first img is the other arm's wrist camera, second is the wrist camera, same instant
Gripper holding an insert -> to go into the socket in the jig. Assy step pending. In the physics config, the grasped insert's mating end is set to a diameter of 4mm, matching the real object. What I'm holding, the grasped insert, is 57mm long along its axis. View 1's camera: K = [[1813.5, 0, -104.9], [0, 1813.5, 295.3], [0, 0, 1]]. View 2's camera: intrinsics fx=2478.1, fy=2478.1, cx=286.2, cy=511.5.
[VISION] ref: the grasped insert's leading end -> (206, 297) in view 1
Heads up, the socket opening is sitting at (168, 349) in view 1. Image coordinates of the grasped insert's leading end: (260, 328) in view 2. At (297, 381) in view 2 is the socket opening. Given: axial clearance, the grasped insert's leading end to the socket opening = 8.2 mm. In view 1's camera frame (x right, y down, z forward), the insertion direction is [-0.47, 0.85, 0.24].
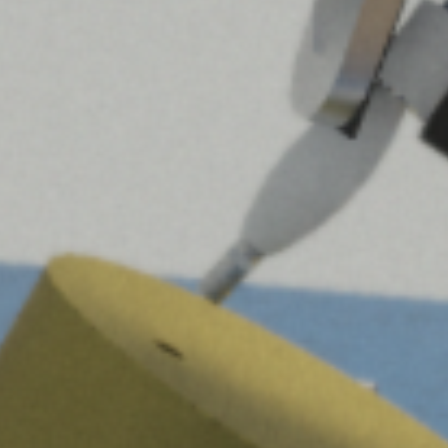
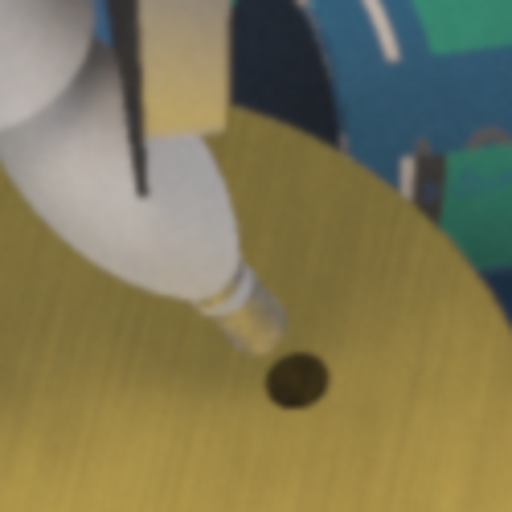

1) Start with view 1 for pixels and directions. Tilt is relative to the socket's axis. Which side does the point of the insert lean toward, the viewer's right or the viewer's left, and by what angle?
The viewer's left, 12°

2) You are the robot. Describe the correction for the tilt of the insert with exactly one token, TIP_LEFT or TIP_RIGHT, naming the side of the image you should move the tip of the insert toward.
TIP_RIGHT

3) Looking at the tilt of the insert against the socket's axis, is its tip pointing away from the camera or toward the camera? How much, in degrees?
toward, 5°

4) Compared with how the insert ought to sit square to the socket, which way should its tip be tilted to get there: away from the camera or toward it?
Away from the camera

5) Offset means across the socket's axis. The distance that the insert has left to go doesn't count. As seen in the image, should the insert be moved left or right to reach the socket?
Left

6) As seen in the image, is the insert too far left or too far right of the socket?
Too far right
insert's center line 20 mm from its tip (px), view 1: (314, 179)
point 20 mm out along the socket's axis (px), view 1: (248, 215)
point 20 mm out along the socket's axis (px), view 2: (237, 216)
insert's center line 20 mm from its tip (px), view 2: (122, 175)
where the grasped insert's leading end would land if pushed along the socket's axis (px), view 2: (283, 391)
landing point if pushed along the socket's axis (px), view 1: (174, 351)
